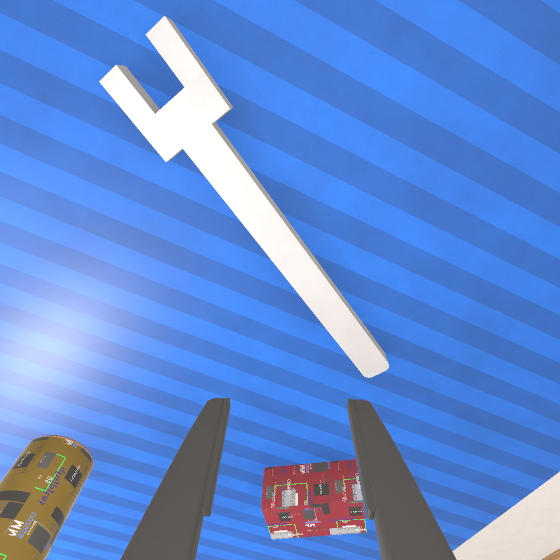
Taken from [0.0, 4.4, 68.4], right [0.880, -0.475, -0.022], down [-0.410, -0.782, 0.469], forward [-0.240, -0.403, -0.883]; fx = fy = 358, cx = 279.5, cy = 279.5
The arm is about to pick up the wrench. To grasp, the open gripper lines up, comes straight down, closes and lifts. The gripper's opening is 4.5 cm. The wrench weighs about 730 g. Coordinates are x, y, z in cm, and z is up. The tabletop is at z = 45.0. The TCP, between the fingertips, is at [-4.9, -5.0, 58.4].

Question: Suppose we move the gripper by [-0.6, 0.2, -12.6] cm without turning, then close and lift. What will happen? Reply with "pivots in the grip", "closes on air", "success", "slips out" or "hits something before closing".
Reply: hits something before closing
